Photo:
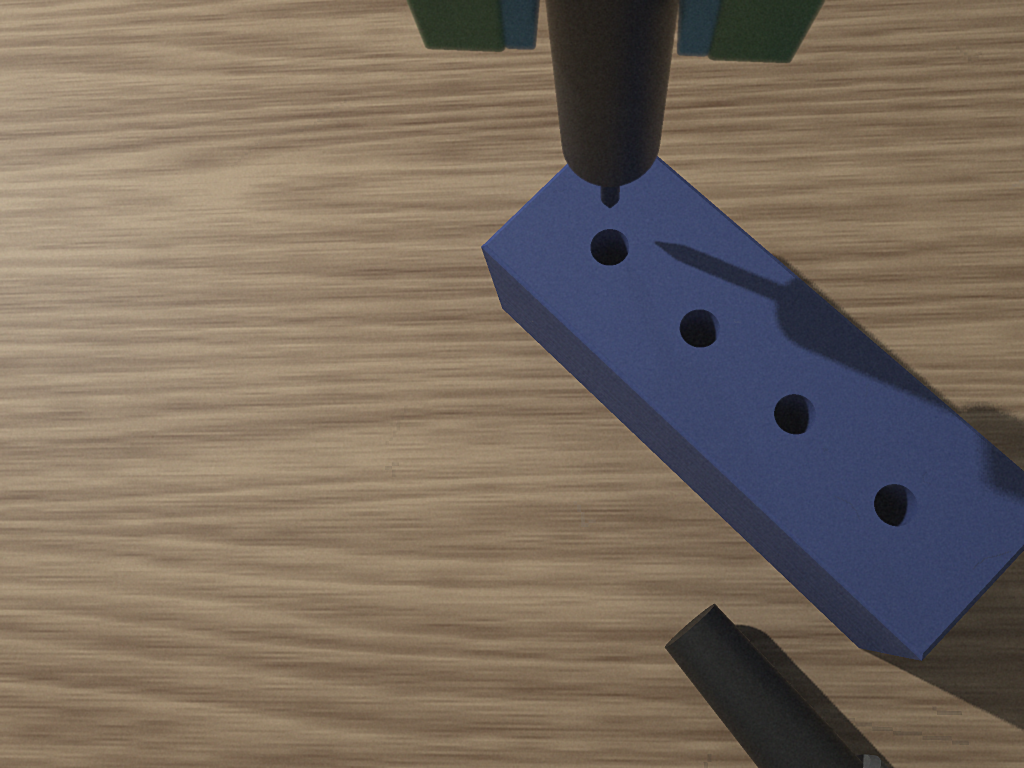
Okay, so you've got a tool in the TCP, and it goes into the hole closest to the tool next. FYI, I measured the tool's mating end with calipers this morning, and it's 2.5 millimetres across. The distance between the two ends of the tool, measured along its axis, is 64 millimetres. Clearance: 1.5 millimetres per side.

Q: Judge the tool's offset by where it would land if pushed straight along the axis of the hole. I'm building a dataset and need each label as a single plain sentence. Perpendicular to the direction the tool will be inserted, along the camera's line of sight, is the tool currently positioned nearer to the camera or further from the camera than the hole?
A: It is positioned further from the camera.

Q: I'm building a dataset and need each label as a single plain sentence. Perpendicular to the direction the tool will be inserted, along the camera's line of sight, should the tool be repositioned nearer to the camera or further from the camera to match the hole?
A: It should be repositioned nearer to the camera.

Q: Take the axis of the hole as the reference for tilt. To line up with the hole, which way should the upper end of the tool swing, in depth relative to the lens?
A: Away from the lens
